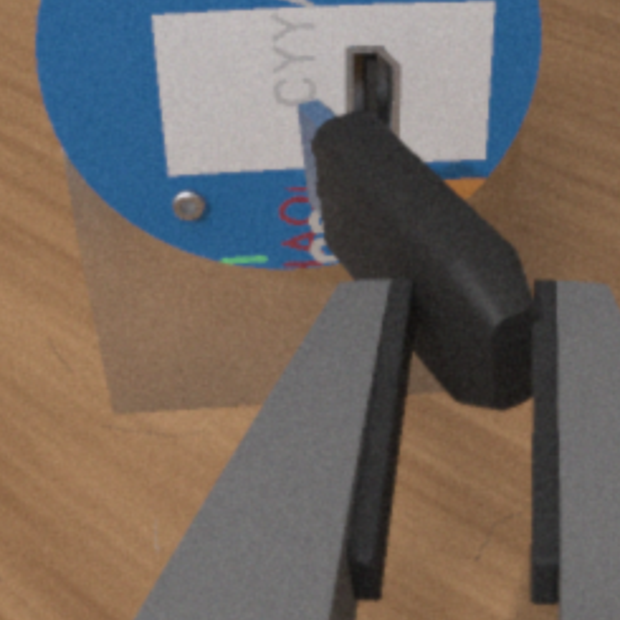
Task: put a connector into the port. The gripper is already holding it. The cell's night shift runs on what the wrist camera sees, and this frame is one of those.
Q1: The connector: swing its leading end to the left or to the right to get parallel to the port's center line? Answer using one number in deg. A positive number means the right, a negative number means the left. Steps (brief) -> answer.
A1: Leading end at (318, 148)
30 mm back along its center line: (433, 272)
If it were straight, that would be at (331, 296)
The difference has a component of 103.8 px to the right
At about 9.66 px/mm, that's 103.8 / 9.66 = 10.7 mm
Its back end leans asin(10.7 / 30) = 21° that way, so its leading end points to the left
Answer: 21

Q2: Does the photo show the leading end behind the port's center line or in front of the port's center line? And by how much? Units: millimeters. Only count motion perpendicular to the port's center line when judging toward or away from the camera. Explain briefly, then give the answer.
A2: Leading end at (318, 148), port at (373, 102)
Gap along the axis ≈ 11.5 mm
Pushed straight in, it lands at (315, 105)
Its miss has a component of 4.8 px toward the viewer
Scale that way ≈ 6.63 px/mm
Offset = 4.8 / 6.63 = 0.7 mm
Answer: In front, 0.7 mm

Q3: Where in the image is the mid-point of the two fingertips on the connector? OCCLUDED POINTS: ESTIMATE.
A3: (474, 299)

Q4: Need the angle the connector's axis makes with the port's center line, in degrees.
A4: 21°
